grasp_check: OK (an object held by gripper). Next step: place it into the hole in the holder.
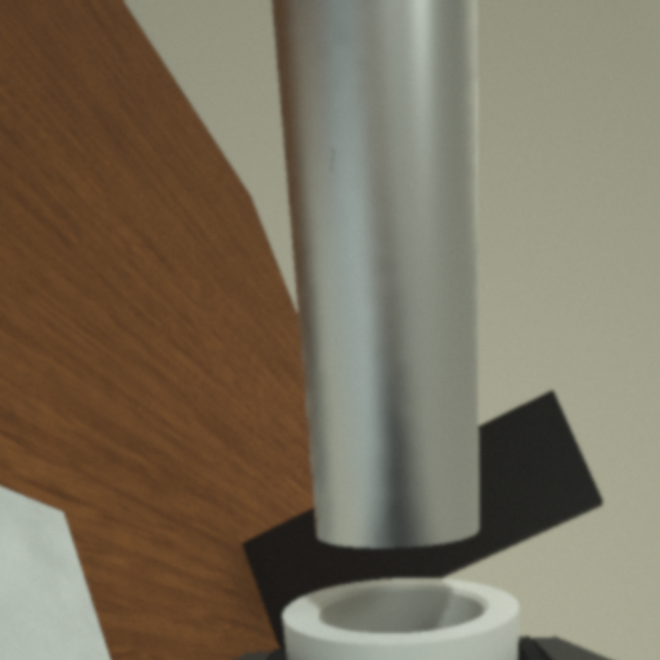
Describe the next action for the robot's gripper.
It's lined up and straight, so guide it straight in.
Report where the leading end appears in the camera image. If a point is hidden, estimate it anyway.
(397, 531)
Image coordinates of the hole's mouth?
(401, 606)
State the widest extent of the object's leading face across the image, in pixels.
161 px
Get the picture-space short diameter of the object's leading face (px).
29 px
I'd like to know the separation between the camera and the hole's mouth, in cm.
11.4 cm
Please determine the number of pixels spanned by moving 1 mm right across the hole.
6.5
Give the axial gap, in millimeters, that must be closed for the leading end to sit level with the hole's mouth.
11.5 mm
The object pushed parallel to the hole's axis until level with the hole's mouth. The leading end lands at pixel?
(401, 606)
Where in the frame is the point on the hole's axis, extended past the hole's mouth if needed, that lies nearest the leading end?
(397, 531)
